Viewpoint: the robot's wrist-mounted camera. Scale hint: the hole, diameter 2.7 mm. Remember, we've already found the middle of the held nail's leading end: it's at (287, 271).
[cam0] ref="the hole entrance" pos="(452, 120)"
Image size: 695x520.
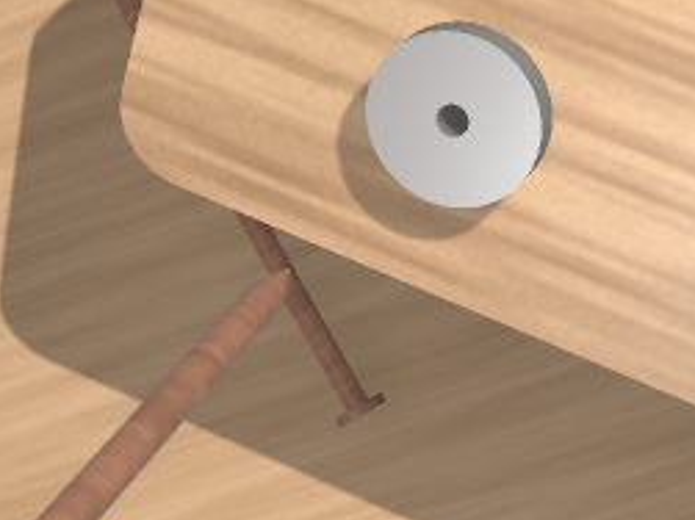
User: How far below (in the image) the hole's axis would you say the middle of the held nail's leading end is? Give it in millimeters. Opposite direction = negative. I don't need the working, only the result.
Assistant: +0.4
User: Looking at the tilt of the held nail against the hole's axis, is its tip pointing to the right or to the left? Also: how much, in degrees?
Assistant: Right, 0.4 deg
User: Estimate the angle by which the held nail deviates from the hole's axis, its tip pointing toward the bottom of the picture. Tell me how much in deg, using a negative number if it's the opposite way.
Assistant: -6.5
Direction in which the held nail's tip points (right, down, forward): [0.26, -0.38, 0.89]
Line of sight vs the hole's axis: 26.0 deg
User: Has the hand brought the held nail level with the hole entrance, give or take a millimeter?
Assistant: No
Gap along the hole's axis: 31.4 mm
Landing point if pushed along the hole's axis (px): (453, 125)
